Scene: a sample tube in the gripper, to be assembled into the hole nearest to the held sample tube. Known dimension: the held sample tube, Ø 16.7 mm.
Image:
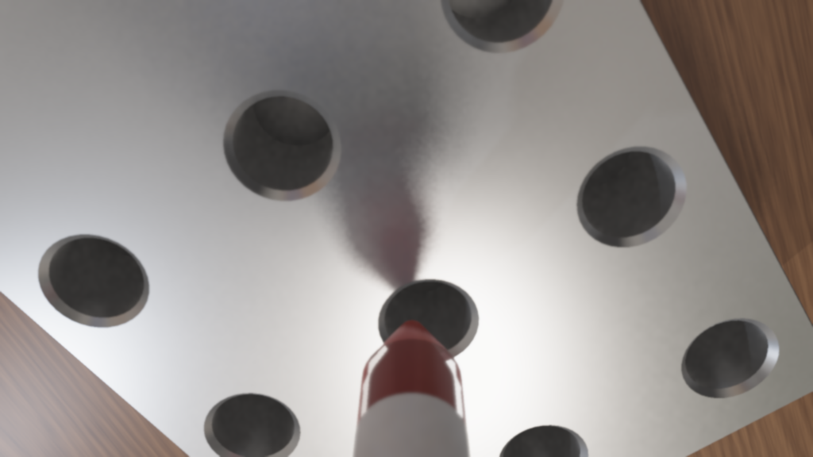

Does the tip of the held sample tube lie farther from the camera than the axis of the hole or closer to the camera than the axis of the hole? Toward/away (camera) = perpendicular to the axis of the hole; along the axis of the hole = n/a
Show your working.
Tip at [412, 329], hole at [428, 323]
Gap along the axis ≈ 6.7 mm
Pushed straight in, it lands at [409, 310]
Its miss has a component of 15.0 px closer to the camera
Scale that way ≈ 4.35 px/mm
Offset = 15.0 / 4.35 = 3.4 mm
So: closer

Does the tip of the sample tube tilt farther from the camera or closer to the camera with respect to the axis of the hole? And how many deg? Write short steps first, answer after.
Tip at [412, 329]
30 mm back along its center line: [411, 444]
If it were straight, that would be at [424, 445]
The difference has a component of 1.7 px closer to the camera
At about 5.24 px/mm, that's 1.7 / 5.24 = 0.3 mm
Its back end leans asin(0.3 / 30) = 1° that way, so its tip points farther from the camera
So: 1 degree farther

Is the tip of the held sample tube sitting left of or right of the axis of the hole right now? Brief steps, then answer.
Tip at [412, 329], hole at [428, 323]
Gap along the axis ≈ 6.7 mm
Pushed straight in, it lands at [409, 310]
Its miss has a component of 17.0 px left
Scale that way ≈ 5.15 px/mm
Offset = 17.0 / 5.15 = 3.3 mm
So: left

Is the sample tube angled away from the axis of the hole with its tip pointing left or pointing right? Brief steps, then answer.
Tip at [412, 329]
30 mm back along its center line: [411, 444]
If it were straight, that would be at [424, 445]
The difference has a component of 12.2 px left
At about 6.84 px/mm, that's 12.2 / 6.84 = 1.8 mm
Its back end leans asin(1.8 / 30) = 3° that way, so its tip points right
So: right

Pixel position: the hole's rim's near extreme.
[424, 285]

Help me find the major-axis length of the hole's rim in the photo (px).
88

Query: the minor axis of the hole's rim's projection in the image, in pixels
74

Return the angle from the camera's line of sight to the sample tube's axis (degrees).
34

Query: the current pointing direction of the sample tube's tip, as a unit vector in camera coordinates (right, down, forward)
[0.01, -0.43, 0.90]

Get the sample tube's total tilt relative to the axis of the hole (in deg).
3
